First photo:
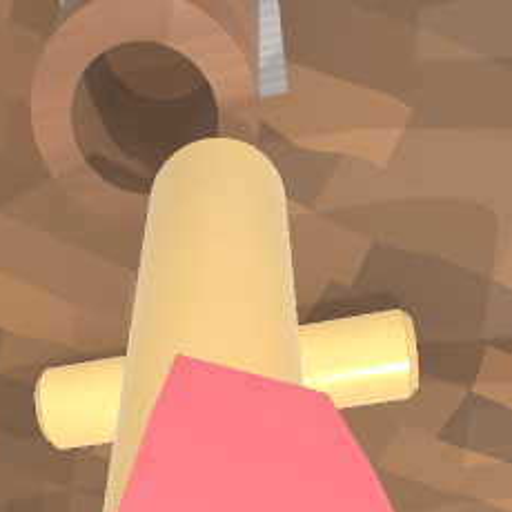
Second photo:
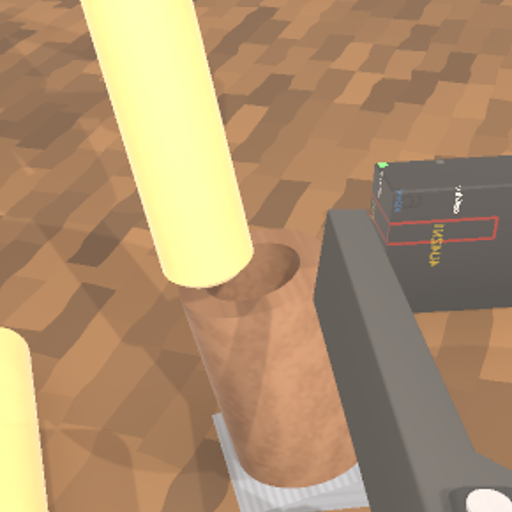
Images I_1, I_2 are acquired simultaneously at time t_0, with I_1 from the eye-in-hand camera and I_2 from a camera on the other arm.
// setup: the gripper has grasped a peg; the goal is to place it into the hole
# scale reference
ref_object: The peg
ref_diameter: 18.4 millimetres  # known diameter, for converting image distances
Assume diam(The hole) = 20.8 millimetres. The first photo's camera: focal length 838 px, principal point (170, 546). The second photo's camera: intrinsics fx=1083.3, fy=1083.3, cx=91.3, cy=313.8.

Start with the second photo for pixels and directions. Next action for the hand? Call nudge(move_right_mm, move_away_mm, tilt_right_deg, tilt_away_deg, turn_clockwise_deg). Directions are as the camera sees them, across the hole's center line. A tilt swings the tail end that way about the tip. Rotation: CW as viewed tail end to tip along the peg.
nudge(7.7, 9.5, -3, 1, 0)
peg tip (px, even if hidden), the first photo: (217, 201)
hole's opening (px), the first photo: (144, 122)
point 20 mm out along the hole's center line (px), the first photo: (130, 193)
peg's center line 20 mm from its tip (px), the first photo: (215, 275)
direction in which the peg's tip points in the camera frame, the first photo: [0.05, -0.73, 0.68]
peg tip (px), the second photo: (209, 266)
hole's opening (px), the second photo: (251, 271)
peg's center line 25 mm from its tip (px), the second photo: (179, 158)
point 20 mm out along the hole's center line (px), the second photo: (226, 190)
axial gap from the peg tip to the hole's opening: 10 mm
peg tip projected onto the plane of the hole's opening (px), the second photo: (223, 306)
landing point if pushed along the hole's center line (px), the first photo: (219, 166)
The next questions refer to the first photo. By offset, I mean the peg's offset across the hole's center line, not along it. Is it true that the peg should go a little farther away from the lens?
No
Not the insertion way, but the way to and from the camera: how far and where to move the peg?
5 mm closer to the camera
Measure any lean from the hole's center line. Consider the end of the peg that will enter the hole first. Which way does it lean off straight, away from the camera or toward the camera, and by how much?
Away from the camera, 3°
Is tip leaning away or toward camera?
away
